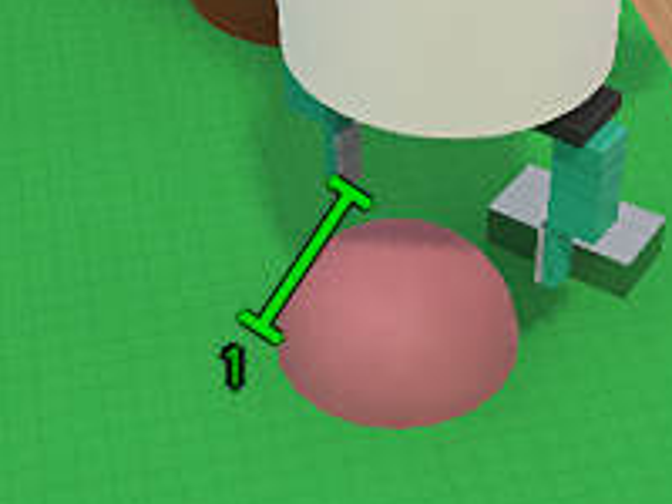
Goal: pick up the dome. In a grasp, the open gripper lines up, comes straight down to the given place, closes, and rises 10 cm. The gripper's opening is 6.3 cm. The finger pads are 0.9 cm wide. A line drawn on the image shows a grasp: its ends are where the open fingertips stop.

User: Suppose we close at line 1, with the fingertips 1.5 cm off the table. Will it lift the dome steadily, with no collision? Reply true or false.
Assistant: false
